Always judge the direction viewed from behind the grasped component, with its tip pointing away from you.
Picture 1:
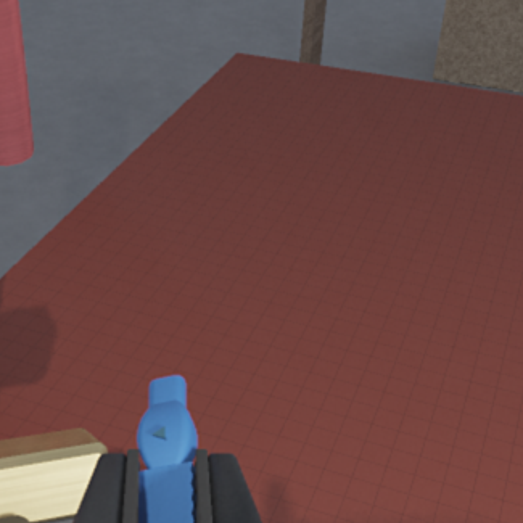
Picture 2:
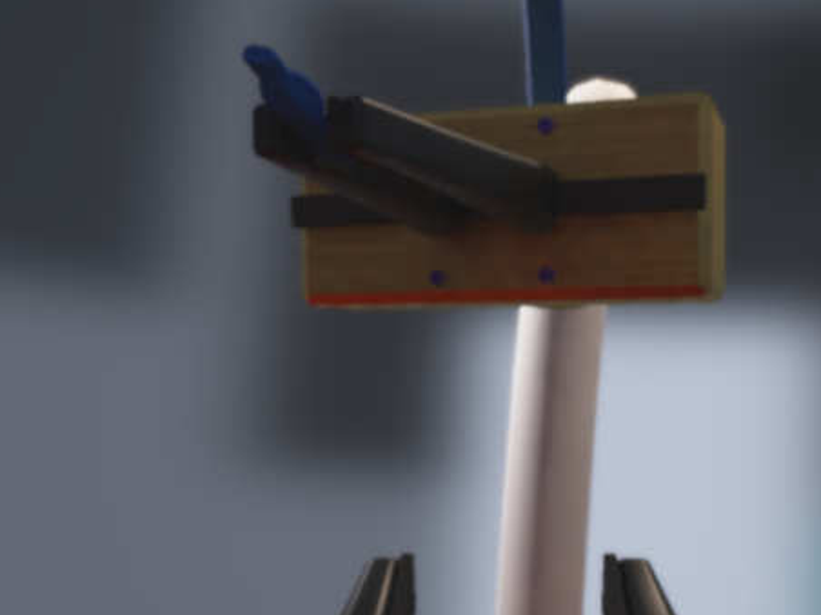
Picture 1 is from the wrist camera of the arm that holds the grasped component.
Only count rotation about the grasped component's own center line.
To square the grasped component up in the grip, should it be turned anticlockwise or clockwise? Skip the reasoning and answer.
clockwise
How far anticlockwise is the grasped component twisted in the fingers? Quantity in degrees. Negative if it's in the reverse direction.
17
